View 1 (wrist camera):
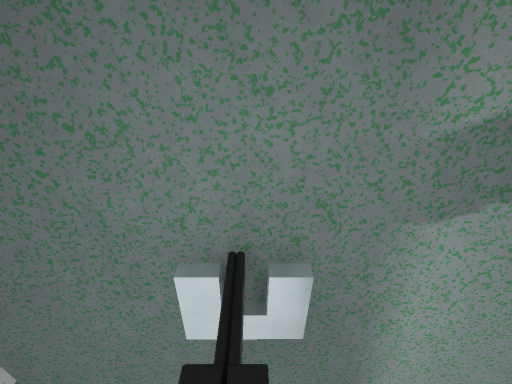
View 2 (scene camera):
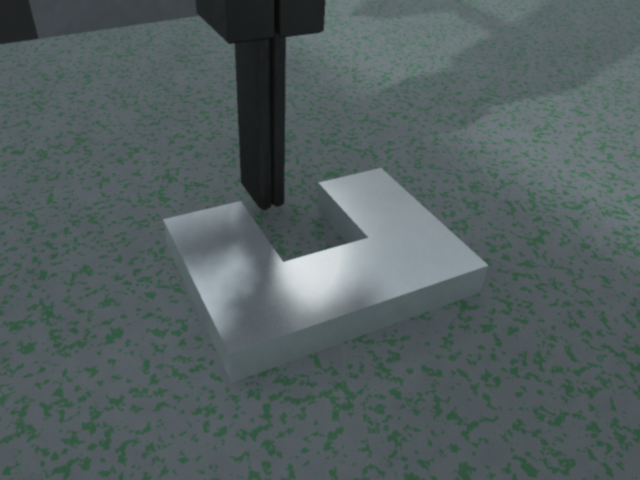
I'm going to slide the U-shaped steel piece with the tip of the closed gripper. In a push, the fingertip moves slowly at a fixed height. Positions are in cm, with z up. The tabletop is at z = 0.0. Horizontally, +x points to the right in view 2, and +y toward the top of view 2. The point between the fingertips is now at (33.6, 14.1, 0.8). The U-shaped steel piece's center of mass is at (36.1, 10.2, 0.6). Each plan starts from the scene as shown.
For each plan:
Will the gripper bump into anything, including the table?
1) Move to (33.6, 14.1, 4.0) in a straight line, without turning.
No.
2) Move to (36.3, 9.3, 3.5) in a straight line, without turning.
No.
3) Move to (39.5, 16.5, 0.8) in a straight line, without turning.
Yes.
